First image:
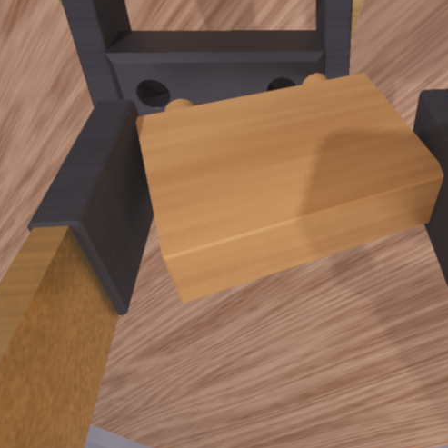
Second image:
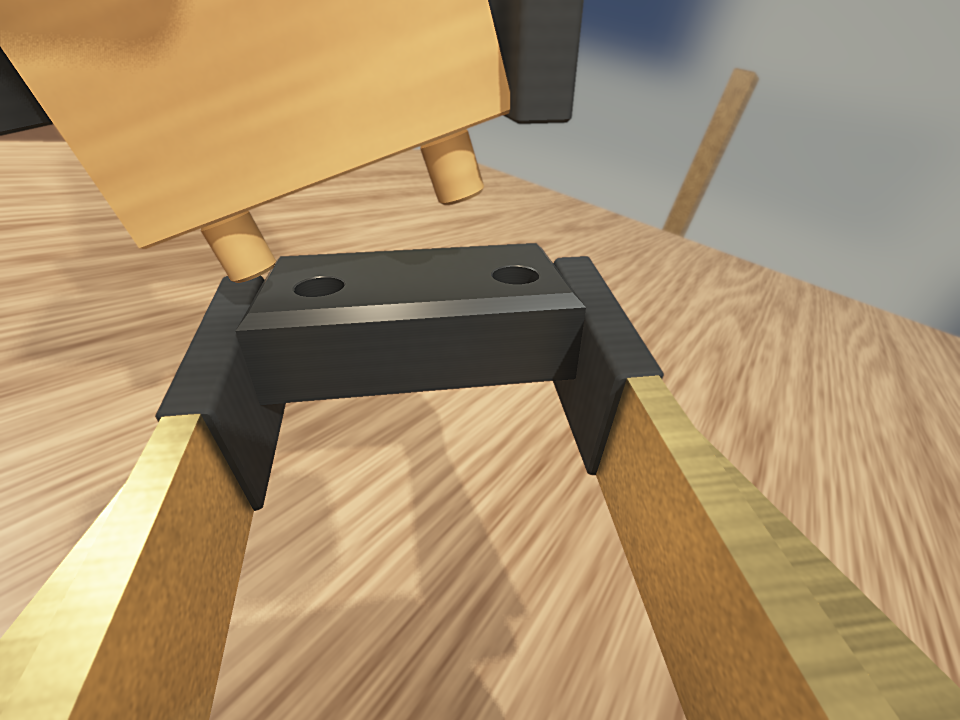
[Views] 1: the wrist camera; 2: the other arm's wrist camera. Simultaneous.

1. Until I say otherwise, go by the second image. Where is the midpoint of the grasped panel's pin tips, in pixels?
(358, 236)
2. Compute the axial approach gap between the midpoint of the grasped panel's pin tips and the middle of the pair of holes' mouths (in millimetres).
9.3 mm
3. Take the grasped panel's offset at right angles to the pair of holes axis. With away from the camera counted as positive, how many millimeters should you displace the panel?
3.6 mm
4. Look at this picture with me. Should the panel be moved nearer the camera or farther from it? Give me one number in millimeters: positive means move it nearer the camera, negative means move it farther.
-3.6 mm
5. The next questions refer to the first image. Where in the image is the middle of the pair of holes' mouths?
(218, 93)
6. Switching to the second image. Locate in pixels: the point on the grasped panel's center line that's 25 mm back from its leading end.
(273, 46)
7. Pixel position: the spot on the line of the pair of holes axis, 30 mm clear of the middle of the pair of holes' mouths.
(404, 73)
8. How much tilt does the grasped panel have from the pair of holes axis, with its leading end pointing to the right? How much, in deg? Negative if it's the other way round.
17
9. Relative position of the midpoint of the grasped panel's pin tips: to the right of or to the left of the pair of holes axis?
left
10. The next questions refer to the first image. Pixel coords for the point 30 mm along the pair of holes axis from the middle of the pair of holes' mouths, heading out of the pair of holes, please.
(207, 163)
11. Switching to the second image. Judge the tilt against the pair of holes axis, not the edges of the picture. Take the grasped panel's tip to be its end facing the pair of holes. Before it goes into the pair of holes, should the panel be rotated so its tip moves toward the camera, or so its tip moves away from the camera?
It should be rotated so its tip moves away from the camera.
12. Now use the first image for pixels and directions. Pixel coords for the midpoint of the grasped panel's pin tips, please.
(250, 96)
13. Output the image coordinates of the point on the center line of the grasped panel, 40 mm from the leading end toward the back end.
(308, 215)
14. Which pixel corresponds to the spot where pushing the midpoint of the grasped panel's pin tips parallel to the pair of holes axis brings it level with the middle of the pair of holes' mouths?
(251, 78)
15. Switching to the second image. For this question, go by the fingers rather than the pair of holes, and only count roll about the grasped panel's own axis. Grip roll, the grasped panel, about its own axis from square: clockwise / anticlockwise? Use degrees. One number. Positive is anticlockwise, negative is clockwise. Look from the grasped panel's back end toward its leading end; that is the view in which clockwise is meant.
-1
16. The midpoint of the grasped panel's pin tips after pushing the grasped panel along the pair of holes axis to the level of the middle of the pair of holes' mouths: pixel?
(366, 293)
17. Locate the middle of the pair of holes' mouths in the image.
(419, 280)
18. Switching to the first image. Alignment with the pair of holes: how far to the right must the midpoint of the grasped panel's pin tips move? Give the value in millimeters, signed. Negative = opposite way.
-7.9
